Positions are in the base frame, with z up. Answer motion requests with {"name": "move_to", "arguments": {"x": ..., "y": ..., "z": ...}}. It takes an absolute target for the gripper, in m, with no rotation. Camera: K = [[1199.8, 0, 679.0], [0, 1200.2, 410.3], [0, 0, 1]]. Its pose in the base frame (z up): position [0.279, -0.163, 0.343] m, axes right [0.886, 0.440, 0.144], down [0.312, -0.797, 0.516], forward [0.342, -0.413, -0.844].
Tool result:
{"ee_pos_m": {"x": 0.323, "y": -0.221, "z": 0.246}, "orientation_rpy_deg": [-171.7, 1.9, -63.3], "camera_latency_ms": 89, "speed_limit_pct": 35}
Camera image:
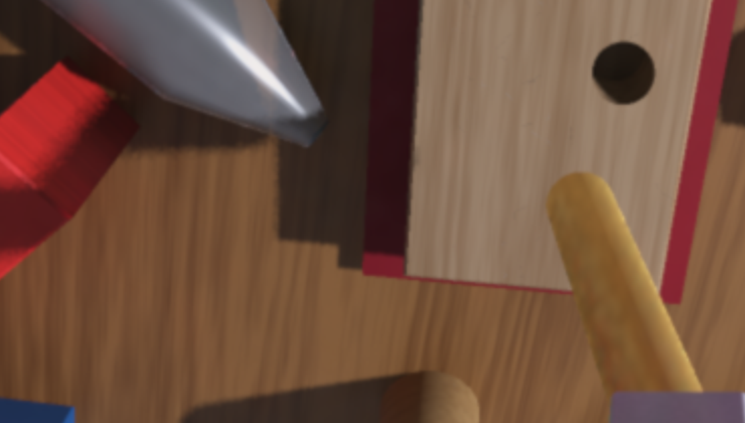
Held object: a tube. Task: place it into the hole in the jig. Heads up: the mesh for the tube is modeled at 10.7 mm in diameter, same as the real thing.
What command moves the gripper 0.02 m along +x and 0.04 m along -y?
{"name": "move_to", "arguments": {"x": 0.343, "y": -0.261, "z": 0.246}}
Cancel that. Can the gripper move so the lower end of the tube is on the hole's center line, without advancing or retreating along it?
{"name": "move_to", "arguments": {"x": 0.326, "y": -0.205, "z": 0.246}}
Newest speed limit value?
35%
